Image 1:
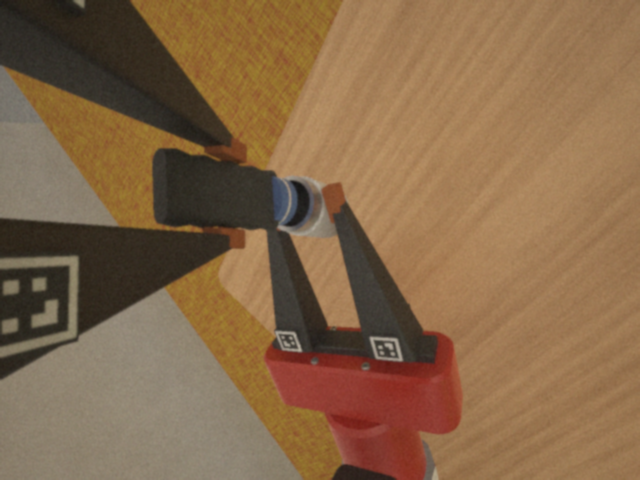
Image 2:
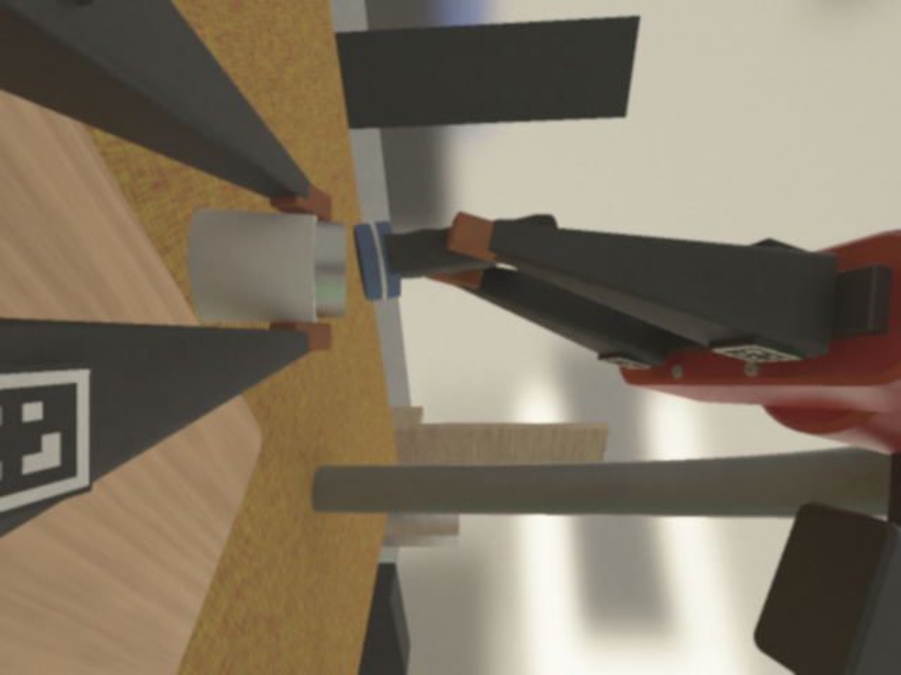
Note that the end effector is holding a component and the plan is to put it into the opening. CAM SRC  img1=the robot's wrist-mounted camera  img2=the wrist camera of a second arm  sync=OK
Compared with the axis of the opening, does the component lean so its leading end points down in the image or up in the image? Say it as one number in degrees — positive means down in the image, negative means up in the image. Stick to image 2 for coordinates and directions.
+10
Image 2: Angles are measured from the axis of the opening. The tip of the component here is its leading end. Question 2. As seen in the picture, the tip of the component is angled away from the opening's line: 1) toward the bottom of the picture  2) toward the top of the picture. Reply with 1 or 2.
1
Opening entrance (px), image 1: [289, 203]
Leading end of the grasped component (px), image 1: [281, 202]
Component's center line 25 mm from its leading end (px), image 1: [239, 196]
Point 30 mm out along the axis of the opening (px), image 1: [249, 193]
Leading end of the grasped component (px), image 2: [359, 264]
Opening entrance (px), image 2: [345, 270]
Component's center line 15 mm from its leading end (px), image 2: [408, 257]
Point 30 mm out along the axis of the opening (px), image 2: [442, 274]
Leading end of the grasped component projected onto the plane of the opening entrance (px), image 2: [345, 263]
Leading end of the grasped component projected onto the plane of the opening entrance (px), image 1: [286, 203]
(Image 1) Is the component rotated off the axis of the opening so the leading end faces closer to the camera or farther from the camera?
Closer
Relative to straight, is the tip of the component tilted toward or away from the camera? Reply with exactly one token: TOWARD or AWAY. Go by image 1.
TOWARD
